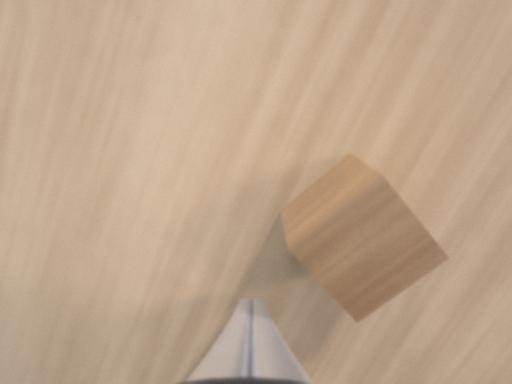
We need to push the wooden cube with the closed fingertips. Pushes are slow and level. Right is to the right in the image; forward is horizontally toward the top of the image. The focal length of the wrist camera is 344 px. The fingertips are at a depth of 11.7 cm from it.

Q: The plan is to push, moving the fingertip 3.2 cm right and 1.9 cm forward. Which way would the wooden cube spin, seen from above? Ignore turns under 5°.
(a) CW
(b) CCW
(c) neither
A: b
